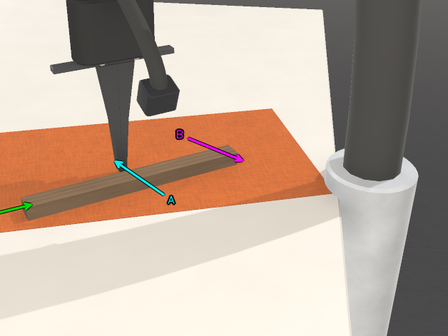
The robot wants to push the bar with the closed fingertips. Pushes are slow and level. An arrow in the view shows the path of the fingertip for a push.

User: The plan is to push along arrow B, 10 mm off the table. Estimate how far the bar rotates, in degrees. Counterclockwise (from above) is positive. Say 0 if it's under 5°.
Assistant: -13
